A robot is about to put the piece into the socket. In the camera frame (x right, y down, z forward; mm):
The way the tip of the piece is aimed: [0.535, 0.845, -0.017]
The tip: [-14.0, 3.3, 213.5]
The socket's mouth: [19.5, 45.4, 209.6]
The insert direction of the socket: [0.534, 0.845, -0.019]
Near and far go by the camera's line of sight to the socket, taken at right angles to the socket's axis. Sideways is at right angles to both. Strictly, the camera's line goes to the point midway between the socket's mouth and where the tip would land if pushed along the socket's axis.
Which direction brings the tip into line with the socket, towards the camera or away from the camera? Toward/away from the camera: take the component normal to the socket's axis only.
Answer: towards
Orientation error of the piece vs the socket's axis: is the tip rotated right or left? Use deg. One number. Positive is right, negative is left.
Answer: 0
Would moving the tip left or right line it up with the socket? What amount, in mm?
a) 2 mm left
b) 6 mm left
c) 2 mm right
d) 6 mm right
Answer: d
